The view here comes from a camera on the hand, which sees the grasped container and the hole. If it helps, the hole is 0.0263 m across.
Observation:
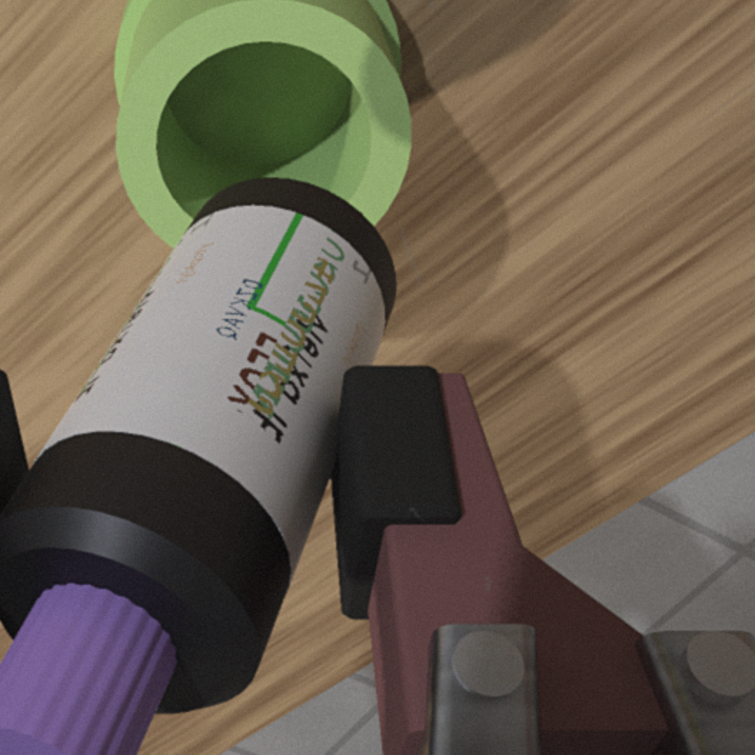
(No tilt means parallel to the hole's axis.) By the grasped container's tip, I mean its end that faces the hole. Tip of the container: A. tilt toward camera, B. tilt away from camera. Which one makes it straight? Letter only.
B

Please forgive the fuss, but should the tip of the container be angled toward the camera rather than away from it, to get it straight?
No

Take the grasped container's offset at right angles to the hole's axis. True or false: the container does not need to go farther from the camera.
True

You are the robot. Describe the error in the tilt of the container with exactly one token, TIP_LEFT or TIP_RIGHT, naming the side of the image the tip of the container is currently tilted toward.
TIP_RIGHT

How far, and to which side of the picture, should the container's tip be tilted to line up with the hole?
20° to the left

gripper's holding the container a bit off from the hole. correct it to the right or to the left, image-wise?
to the left

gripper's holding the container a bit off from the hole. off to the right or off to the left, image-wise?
to the right
